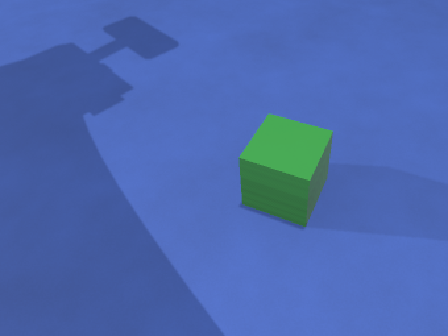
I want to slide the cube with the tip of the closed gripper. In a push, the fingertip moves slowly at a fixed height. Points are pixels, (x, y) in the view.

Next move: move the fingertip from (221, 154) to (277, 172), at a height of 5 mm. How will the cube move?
It slides, and turns clockwise by about 15° (seen from above).
